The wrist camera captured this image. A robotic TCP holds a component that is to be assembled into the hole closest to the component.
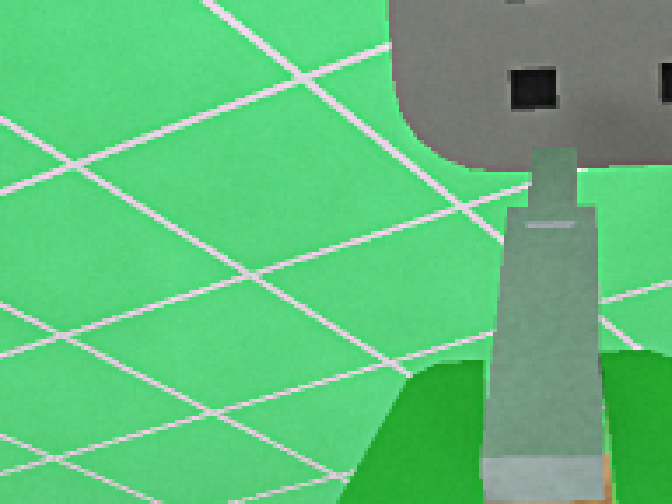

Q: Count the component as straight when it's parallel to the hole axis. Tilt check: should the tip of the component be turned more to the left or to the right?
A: left

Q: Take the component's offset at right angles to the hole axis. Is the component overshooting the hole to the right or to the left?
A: right

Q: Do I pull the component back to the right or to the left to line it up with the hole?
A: left

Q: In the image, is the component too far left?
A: No

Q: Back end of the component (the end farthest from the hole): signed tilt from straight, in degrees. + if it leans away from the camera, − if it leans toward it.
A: -7°
